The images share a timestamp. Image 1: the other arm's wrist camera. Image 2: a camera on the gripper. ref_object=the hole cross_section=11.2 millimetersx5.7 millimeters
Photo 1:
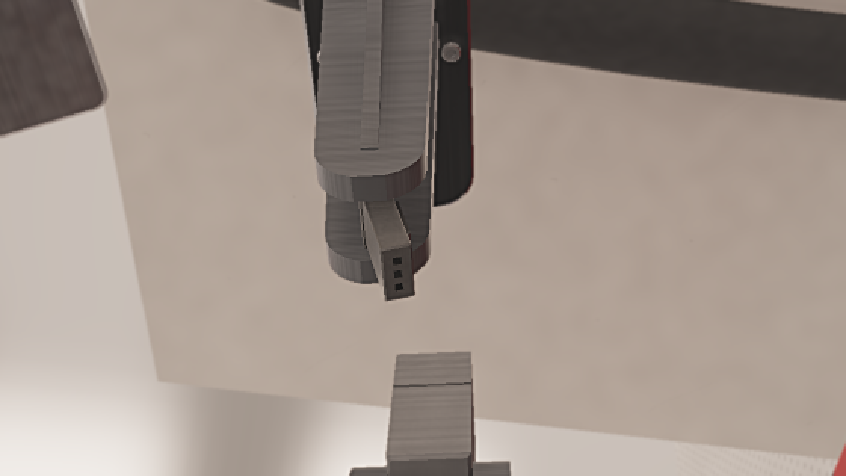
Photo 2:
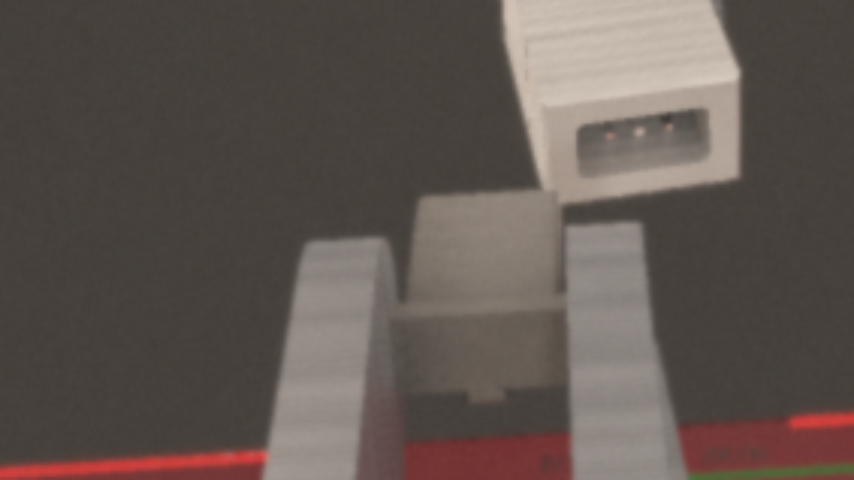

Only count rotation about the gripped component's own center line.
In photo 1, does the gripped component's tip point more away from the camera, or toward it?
toward
